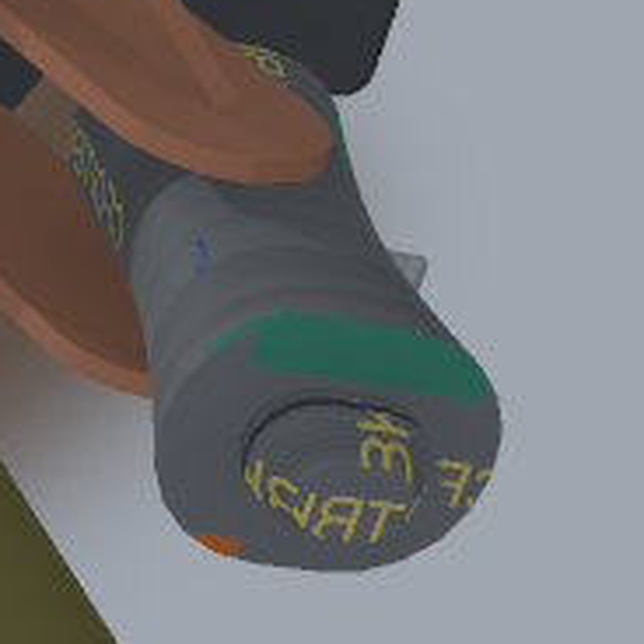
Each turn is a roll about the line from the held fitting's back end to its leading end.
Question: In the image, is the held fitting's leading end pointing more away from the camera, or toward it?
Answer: Toward
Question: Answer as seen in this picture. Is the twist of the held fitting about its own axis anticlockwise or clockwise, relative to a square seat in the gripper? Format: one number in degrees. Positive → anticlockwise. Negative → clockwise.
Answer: 0
